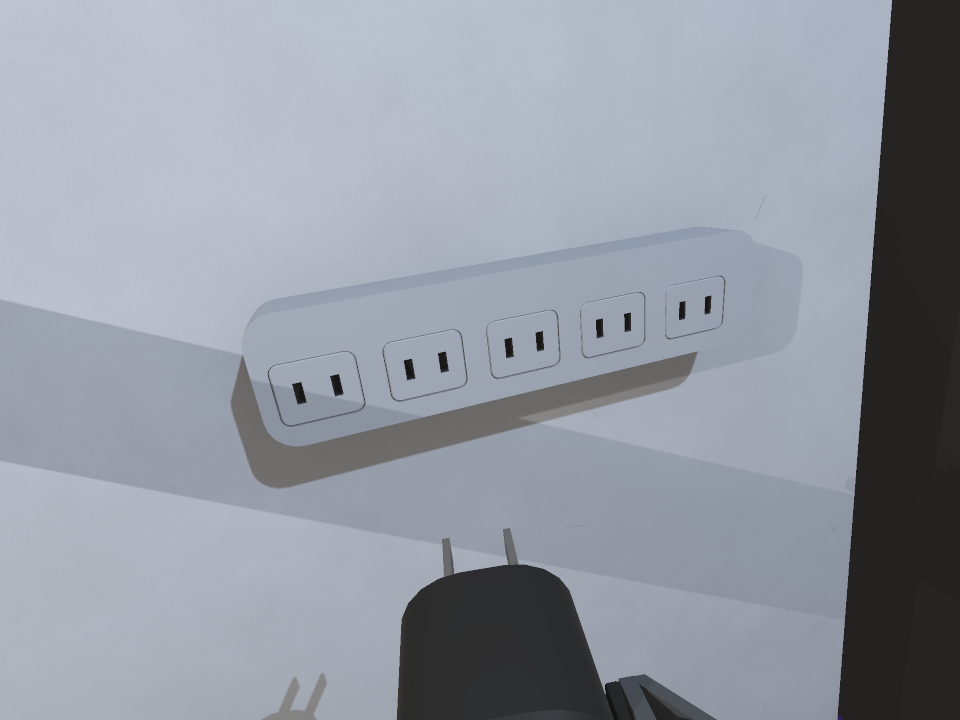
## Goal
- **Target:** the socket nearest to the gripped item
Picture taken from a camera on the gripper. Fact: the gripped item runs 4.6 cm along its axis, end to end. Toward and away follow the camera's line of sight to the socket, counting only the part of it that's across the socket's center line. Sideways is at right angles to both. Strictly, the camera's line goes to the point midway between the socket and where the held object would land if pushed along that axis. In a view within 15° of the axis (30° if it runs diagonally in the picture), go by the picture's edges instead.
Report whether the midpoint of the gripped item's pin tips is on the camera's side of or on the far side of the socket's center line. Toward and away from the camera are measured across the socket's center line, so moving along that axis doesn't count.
far side
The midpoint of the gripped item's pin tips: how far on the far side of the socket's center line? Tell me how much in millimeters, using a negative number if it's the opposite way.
+5.3
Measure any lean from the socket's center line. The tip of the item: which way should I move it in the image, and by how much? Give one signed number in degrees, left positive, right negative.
11.1°
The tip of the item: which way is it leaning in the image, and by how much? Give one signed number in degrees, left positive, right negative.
-11.1°
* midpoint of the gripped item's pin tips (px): [477, 544]
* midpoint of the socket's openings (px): [426, 365]
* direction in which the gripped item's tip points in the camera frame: [-0.10, -0.36, 0.93]
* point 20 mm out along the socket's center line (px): [438, 385]
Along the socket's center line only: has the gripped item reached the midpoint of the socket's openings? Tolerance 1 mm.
no
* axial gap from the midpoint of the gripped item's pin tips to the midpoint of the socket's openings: 88.0 mm
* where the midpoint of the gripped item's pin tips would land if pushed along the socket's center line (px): [408, 390]
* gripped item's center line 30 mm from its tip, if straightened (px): [533, 667]
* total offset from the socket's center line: 11.4 mm
